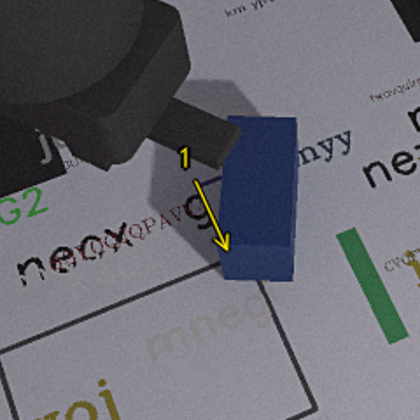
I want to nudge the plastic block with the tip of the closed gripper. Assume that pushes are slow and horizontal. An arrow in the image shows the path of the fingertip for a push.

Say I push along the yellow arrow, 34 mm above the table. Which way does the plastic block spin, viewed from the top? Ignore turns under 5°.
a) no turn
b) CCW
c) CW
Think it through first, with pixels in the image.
The push goes from (195, 181) to (226, 249).
In the image, it goes mostly down.
The center of mass is at (260, 199). Projected to the push's height, it's at (258, 186).
The push's line passes left of the center of mass.
Pushing down, left of the center of mass, turns it counterclockwise.
Answer: b
